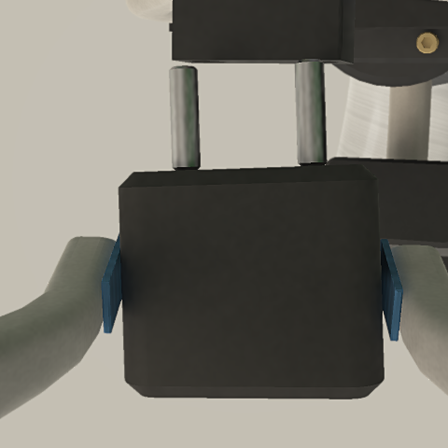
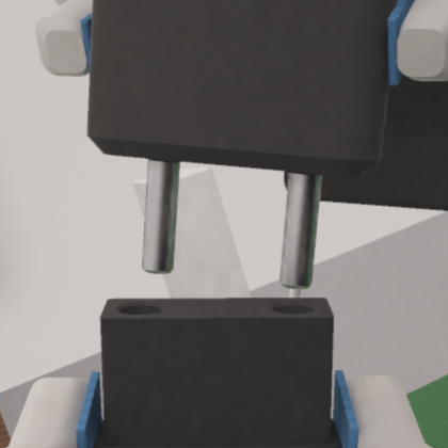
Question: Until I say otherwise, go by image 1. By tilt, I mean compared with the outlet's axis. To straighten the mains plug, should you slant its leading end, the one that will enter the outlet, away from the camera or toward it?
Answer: toward
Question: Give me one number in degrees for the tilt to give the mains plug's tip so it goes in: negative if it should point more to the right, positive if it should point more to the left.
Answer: -3°
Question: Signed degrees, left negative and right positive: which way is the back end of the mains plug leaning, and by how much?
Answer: +3°
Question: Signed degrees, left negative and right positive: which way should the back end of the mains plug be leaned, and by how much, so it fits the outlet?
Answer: -3°
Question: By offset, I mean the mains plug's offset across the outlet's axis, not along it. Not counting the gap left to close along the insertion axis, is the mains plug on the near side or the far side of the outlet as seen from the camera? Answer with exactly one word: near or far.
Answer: near
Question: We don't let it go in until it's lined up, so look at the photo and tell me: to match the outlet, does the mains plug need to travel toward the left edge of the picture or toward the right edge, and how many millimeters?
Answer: Toward the right edge, 2.5 mm
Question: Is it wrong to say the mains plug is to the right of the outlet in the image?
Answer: Yes
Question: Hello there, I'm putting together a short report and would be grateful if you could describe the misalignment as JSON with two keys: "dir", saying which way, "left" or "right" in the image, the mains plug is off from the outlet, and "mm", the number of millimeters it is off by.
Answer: {"dir": "left", "mm": 2.5}
